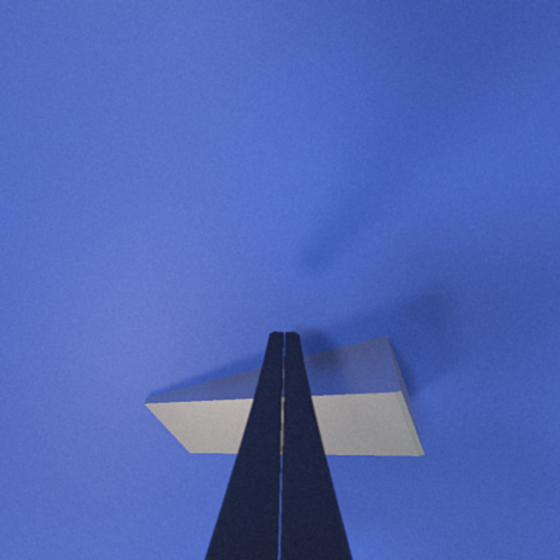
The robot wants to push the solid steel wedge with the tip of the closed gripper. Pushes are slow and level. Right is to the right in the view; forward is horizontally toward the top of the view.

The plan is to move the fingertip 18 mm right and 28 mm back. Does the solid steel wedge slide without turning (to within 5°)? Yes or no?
No
